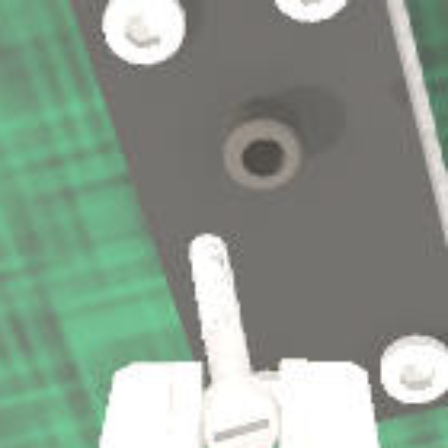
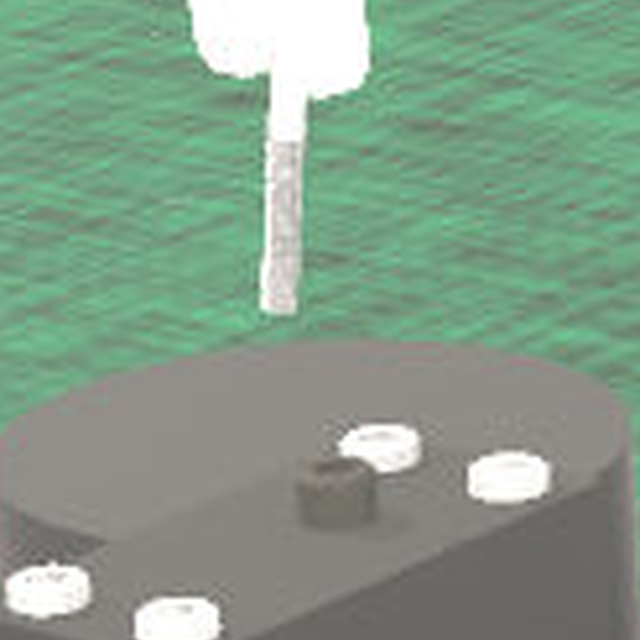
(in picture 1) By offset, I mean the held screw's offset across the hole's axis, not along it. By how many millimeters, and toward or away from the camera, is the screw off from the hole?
1.0 mm away from the camera.
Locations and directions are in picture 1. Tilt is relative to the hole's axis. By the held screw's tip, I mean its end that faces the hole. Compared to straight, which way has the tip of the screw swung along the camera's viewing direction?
Away from the camera
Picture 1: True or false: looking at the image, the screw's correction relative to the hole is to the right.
True
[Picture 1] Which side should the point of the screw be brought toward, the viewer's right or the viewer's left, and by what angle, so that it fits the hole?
The viewer's right, 4.4°
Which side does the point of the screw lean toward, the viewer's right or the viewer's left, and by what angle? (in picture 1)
The viewer's left, 4.4°
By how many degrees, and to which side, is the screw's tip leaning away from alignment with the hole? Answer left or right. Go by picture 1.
4.4 degrees, left
